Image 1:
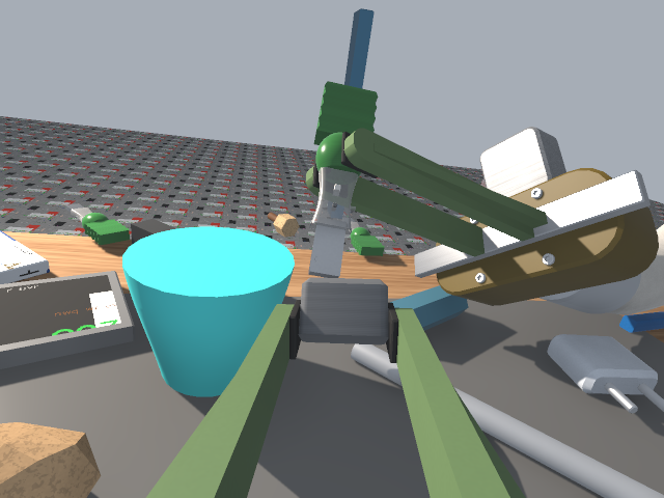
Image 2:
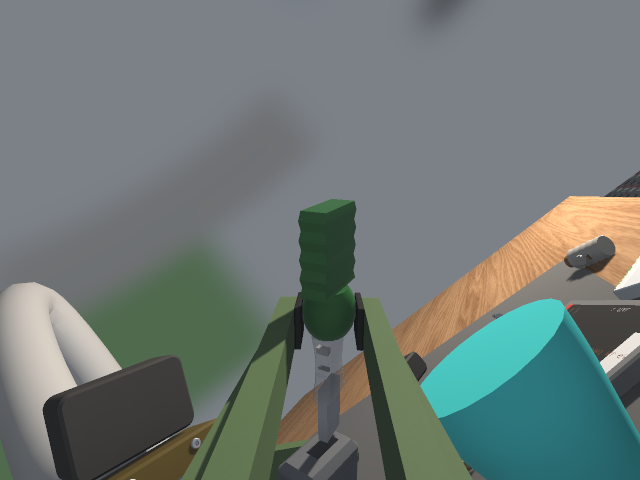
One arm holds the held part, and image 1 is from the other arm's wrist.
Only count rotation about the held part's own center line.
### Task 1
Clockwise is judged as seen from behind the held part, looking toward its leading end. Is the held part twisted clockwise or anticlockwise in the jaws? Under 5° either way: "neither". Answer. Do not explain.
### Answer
clockwise
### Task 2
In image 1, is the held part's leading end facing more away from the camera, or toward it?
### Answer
toward
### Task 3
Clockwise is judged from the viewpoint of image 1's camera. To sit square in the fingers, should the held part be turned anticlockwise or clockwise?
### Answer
clockwise
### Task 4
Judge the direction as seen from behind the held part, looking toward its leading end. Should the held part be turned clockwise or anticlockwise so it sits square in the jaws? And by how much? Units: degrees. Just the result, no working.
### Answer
anticlockwise, 26°
